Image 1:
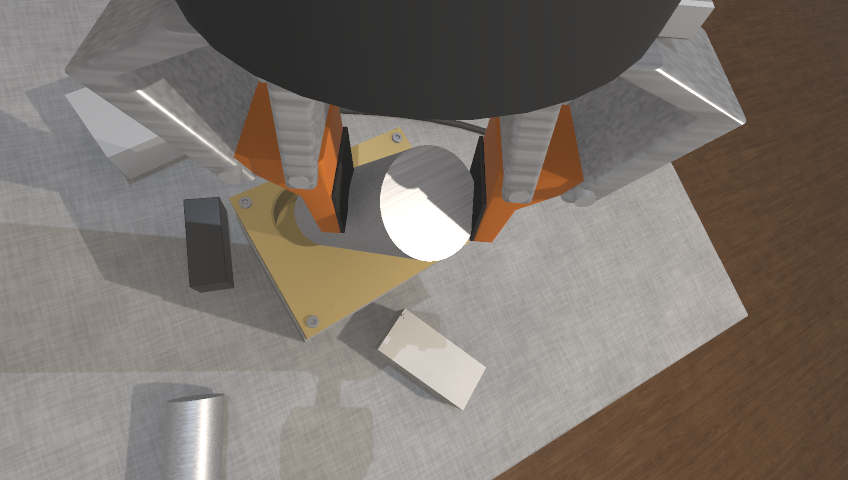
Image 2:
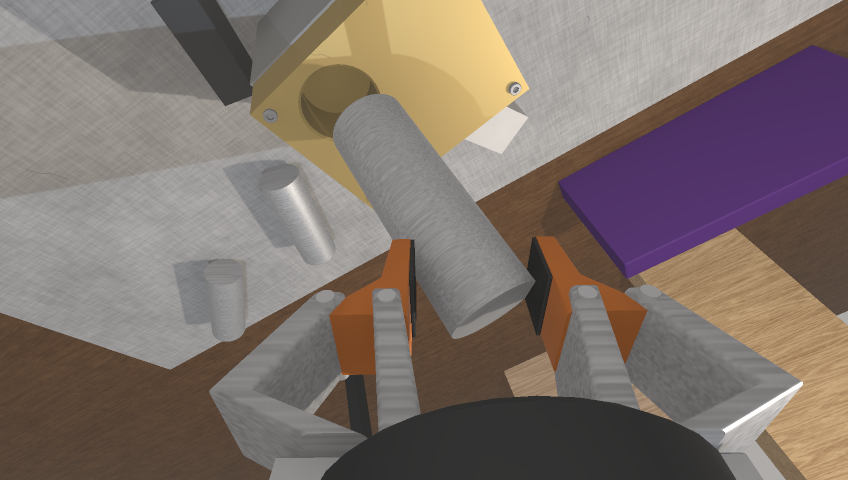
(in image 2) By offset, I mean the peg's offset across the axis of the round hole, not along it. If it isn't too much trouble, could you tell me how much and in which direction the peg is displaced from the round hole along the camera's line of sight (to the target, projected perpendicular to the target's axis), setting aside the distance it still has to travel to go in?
4.1 mm away from the camera
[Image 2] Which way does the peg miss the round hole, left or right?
right
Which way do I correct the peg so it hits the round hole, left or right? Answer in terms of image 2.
left
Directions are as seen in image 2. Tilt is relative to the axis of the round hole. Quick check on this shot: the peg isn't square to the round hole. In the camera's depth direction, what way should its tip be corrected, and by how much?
Away from the camera, 16°
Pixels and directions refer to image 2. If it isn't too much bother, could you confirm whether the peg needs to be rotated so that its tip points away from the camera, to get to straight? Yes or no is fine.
Yes
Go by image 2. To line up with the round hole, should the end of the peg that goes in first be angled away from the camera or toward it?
away
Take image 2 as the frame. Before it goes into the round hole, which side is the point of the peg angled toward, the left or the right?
It's angled toward the left.
